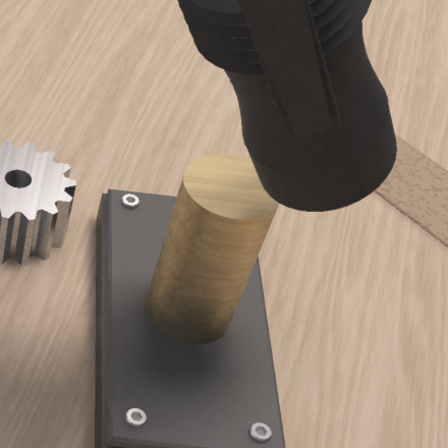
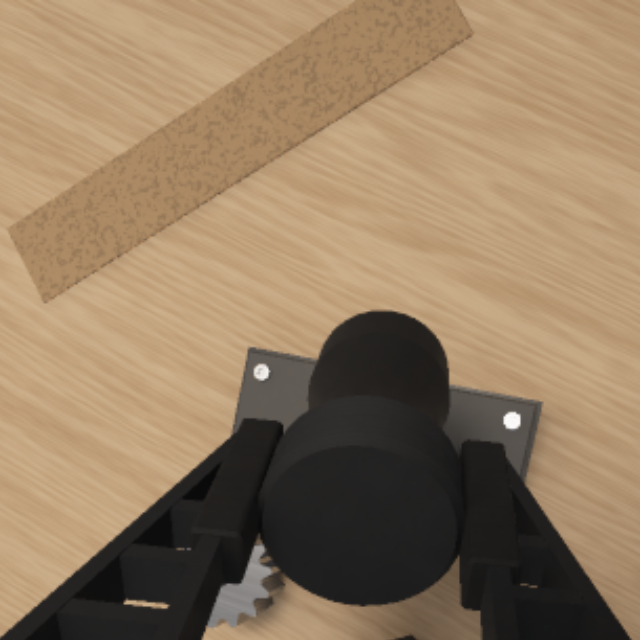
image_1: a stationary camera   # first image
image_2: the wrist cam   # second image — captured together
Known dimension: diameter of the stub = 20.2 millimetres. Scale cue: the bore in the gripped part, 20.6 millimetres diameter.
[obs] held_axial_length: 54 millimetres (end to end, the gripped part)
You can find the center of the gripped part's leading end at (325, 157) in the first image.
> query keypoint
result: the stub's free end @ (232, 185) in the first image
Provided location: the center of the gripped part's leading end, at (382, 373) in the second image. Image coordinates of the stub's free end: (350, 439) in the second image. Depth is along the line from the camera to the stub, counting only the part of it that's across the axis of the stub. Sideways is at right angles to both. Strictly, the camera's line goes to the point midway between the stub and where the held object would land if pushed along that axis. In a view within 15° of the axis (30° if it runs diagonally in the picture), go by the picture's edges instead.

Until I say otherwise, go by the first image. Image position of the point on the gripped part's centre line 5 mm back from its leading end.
(320, 141)
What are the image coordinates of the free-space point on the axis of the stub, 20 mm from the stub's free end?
(259, 108)
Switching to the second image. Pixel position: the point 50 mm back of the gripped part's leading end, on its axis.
(360, 516)
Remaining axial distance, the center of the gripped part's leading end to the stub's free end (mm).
14.9 mm
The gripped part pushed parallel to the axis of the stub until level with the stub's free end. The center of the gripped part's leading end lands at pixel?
(392, 383)
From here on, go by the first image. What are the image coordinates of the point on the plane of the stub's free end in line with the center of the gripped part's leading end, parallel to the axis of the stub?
(301, 213)
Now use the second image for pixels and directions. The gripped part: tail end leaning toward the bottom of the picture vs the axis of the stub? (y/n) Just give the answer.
Yes
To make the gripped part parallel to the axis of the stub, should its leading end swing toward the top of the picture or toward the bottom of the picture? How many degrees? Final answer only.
Down, 31°
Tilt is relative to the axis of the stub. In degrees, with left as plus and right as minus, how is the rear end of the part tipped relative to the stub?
-3°
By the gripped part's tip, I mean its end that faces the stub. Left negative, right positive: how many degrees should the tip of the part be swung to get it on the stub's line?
3°
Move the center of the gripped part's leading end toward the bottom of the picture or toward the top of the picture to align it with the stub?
Down
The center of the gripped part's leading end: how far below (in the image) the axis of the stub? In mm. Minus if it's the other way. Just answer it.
-11.9
